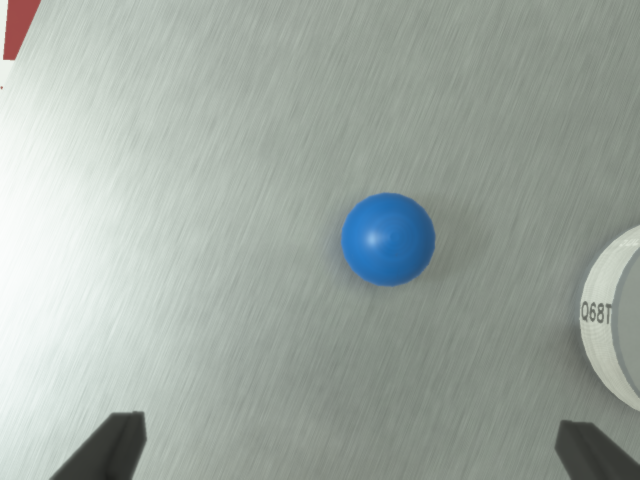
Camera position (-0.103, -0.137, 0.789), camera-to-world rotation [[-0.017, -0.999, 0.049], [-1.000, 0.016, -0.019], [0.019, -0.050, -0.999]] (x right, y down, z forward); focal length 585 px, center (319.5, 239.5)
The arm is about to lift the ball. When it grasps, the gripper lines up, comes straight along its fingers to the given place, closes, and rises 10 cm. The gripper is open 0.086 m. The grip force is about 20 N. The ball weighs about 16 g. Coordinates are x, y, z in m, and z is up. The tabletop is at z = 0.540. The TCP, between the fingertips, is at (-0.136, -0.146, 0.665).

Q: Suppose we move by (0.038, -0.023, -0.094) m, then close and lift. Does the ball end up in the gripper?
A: No

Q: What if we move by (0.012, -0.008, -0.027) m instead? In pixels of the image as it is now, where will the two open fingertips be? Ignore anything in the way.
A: (207, 348) and (541, 355)

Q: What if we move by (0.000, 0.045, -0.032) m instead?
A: (6, 395) and (334, 402)

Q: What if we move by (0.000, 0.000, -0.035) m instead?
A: (182, 390) and (501, 397)
